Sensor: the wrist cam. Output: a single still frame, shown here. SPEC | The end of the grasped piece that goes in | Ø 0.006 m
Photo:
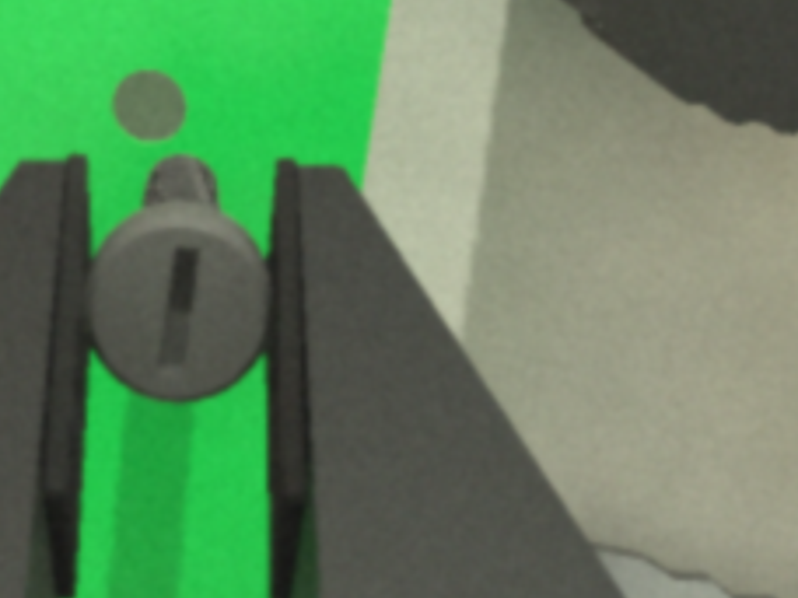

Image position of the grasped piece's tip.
(181,188)
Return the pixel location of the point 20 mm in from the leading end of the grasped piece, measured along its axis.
(180,244)
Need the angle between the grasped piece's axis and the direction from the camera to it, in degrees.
11 deg
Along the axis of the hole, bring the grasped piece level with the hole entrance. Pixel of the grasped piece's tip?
(185,180)
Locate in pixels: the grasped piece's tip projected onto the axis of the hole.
(142,113)
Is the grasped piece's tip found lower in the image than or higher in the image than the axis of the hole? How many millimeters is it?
Lower, 6.0 mm
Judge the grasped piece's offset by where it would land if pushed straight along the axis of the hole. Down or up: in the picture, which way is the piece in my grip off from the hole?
down
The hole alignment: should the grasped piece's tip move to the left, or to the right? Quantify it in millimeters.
Left, 3.1 mm
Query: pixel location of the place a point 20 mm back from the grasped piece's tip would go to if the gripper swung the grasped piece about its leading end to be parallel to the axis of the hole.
(150,243)
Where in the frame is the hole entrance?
(148,107)
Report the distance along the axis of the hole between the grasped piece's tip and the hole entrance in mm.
Can't tell exactly when looking along the axis: roughly 0 to 6 mm. A side view would help.
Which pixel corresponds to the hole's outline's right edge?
(186,108)
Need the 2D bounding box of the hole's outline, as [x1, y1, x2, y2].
[110, 69, 186, 145]
